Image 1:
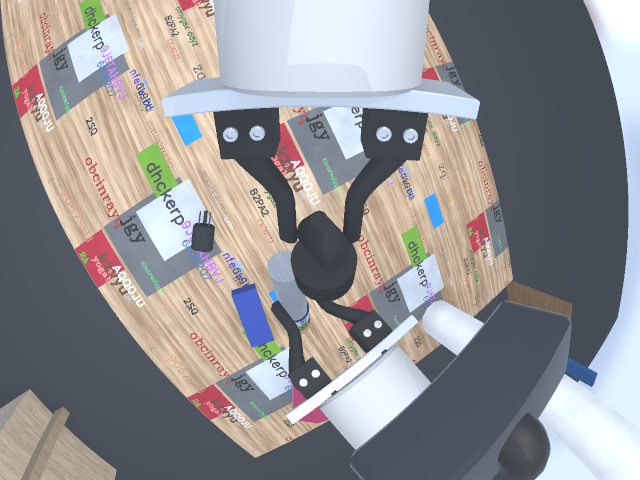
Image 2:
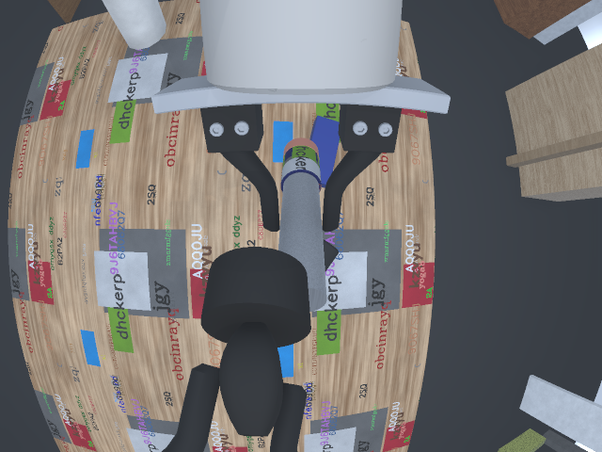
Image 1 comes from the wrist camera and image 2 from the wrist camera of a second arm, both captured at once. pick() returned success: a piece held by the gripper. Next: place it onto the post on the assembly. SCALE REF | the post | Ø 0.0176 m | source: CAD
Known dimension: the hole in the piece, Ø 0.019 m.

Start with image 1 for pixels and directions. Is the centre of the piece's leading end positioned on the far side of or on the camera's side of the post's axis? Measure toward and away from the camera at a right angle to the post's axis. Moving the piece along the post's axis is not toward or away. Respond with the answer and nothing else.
camera's side
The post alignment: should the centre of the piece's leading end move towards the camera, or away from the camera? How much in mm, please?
away, 7 mm
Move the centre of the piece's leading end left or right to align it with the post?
left
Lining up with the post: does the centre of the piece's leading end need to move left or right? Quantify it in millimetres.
left, 19 mm
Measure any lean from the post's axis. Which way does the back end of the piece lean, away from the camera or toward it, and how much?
Toward the camera, 1.8 degrees.
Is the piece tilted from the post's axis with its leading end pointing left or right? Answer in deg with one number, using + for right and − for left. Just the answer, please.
2.2
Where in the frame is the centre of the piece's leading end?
(324, 273)
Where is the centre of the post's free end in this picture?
(284, 266)
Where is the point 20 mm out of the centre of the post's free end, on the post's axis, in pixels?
(280, 244)
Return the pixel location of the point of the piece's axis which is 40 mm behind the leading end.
(322, 227)
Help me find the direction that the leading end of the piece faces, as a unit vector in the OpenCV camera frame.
[0.03, 0.51, 0.86]
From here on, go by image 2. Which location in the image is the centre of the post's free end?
(300, 300)
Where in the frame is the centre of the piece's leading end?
(258, 278)
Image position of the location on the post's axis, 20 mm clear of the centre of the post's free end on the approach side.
(300, 357)
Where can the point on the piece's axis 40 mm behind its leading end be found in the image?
(253, 421)
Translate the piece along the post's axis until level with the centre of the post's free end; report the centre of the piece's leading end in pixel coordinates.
(258, 273)
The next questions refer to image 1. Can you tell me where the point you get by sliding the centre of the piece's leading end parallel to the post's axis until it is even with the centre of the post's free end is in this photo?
(324, 275)
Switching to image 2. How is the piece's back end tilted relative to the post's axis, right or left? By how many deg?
right, 2.8 degrees
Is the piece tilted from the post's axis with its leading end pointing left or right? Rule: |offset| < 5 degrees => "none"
none
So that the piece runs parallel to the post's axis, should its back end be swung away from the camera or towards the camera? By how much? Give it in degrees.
away, 0.6 degrees
